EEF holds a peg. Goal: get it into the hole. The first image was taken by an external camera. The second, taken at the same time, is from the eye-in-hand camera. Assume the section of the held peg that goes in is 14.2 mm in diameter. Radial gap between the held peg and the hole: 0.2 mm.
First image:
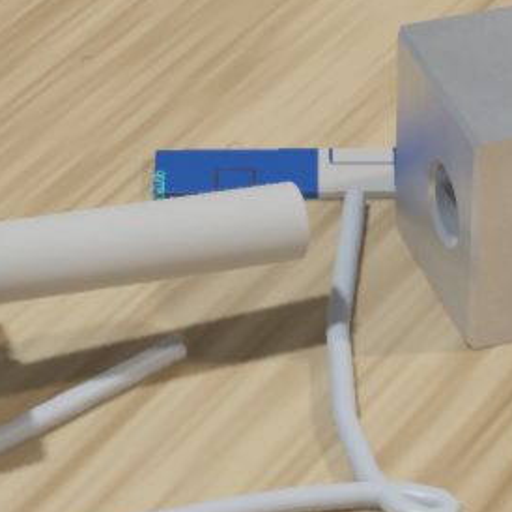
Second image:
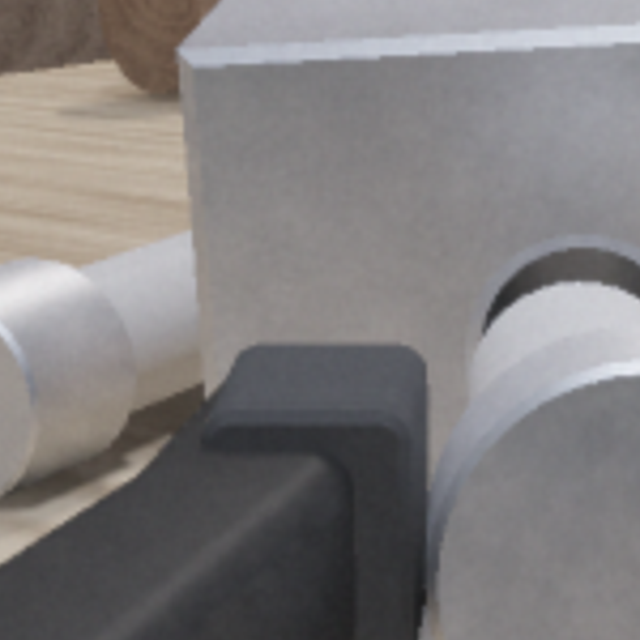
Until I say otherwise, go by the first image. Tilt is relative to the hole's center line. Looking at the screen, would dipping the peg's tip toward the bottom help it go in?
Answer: No

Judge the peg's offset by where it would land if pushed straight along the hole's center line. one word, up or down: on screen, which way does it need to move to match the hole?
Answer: down

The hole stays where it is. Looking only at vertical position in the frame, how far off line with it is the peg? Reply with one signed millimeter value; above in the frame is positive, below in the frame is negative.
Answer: +2.2 mm

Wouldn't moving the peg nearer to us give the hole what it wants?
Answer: No

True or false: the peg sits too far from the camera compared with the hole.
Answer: False

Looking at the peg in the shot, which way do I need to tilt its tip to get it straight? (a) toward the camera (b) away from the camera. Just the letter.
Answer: a
